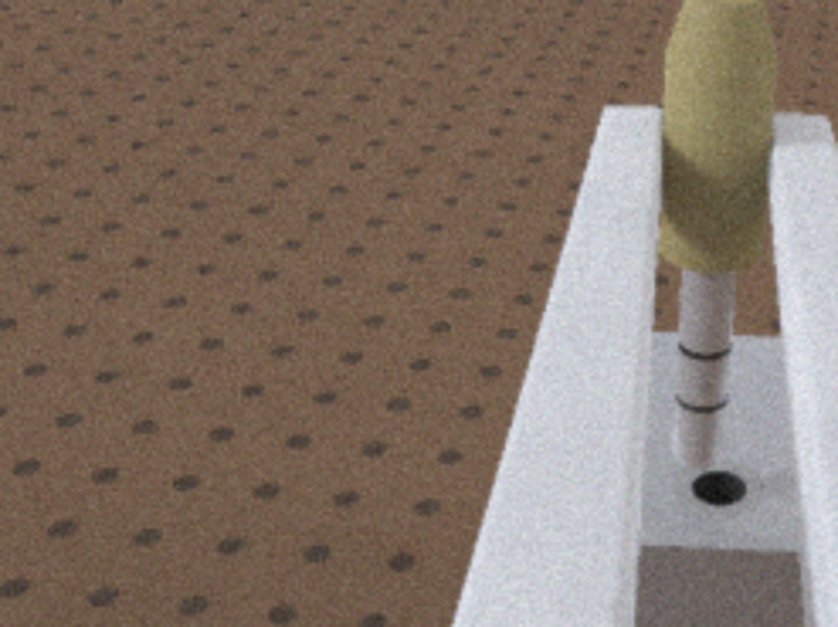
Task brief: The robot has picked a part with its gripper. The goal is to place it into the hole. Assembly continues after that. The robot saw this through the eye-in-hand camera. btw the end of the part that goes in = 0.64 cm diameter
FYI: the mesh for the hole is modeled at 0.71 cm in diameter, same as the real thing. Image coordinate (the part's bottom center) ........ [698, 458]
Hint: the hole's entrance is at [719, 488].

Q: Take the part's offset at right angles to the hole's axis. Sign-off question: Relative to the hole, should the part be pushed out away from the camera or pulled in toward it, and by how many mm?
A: Out away from the camera, 2 mm

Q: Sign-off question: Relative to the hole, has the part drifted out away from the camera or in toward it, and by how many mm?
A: In toward the camera, 2 mm
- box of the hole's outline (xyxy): [691, 470, 746, 506]
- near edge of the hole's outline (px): [718, 506]
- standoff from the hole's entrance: 6 mm
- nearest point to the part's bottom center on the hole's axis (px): [721, 449]
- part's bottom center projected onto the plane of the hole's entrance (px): [696, 496]
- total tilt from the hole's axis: 0.0°
